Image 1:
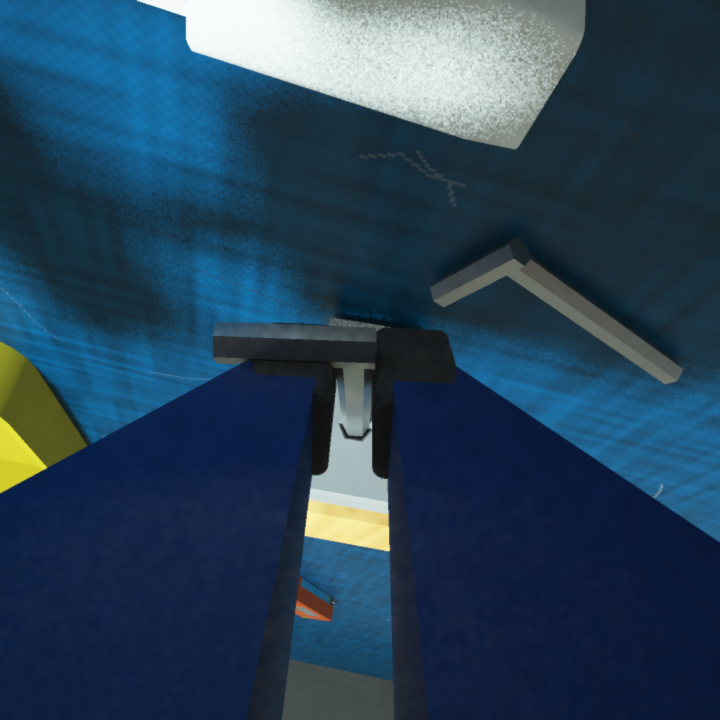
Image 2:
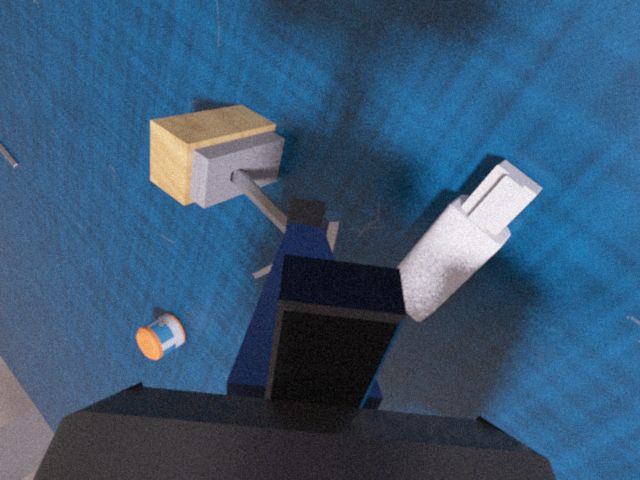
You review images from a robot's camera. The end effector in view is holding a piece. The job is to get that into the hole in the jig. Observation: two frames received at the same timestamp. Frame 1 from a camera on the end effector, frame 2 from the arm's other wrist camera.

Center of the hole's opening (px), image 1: [356, 425]
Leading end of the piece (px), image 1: [355, 424]
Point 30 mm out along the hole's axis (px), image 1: [359, 343]
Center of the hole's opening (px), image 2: [236, 175]
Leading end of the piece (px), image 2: [237, 176]
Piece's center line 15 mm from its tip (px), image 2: [262, 200]
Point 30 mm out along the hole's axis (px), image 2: [304, 219]
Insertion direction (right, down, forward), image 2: [-0.77, -0.51, 0.39]
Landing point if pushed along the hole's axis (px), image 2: [236, 175]
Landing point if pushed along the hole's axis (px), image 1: [355, 425]

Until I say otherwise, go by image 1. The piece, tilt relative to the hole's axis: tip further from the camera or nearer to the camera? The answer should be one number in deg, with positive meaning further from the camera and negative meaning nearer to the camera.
12

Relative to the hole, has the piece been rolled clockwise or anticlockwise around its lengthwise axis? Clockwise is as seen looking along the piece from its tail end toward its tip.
Anticlockwise

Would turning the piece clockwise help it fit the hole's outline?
Yes.

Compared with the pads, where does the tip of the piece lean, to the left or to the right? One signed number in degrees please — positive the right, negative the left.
1

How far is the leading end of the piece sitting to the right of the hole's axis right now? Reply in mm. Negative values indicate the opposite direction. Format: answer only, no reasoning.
-0.1

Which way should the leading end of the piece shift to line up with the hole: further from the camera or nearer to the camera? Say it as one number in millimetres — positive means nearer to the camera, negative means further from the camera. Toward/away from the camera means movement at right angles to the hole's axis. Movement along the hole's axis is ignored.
0.0
